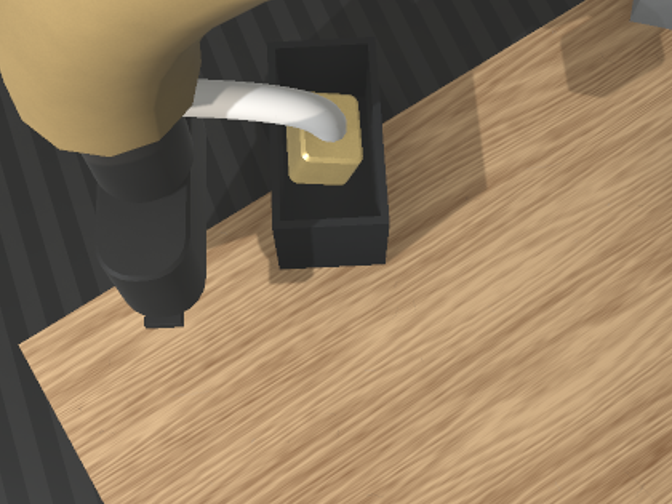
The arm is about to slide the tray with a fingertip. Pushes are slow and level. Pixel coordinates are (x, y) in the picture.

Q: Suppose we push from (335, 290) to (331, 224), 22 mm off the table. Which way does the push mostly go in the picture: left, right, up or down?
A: up

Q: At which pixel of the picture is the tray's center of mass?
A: (326, 158)

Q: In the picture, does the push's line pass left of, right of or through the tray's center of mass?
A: Through it

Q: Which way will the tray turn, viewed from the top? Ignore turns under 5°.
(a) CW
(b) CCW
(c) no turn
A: c
